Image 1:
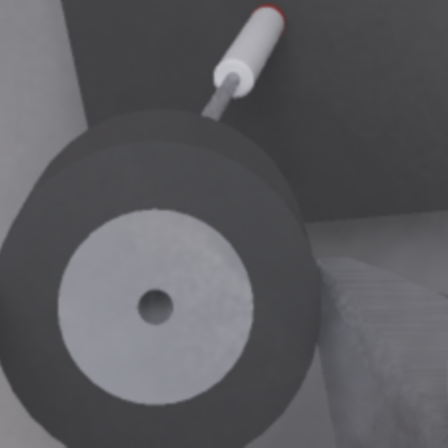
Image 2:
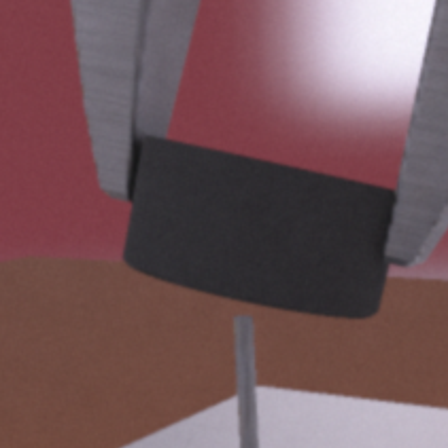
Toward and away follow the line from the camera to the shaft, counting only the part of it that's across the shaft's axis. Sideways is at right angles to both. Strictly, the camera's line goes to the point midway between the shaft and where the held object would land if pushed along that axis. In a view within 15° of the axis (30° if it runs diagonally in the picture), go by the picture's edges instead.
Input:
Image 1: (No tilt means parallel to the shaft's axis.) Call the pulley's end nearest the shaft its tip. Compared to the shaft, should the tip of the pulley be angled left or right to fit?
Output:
Right.
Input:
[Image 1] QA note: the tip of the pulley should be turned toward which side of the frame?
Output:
Right
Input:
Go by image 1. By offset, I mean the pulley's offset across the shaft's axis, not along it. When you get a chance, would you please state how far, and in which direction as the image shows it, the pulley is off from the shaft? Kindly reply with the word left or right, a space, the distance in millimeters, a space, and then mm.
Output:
right 4 mm
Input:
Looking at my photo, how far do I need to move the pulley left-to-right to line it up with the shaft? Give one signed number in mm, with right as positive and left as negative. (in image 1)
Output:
-4 mm
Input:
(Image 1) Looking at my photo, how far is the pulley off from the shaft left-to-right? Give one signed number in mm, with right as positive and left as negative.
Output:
+4 mm
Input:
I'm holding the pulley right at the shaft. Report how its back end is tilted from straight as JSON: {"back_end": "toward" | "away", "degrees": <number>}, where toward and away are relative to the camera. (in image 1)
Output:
{"back_end": "toward", "degrees": 13.1}
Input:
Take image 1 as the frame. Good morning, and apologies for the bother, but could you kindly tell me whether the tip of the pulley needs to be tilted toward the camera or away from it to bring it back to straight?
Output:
Toward
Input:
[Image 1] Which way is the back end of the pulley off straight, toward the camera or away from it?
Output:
Toward the camera, by 13.1°.
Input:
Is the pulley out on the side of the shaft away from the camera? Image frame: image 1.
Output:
Yes
